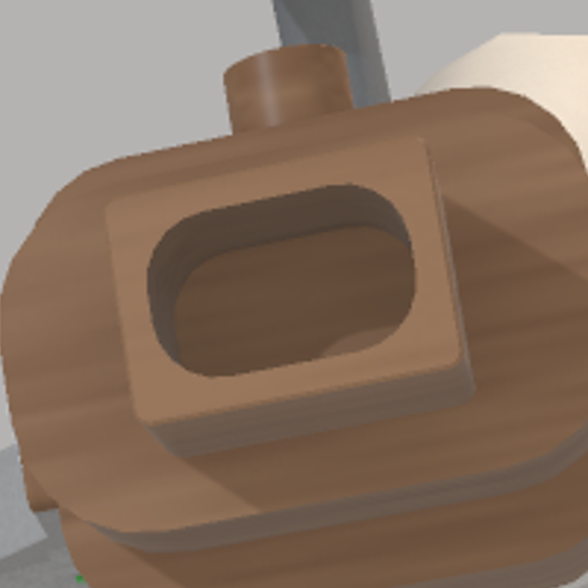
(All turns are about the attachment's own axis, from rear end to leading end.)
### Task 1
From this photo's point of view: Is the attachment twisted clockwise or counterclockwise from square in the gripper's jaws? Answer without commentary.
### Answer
Clockwise
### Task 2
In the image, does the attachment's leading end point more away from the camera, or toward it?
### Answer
Toward
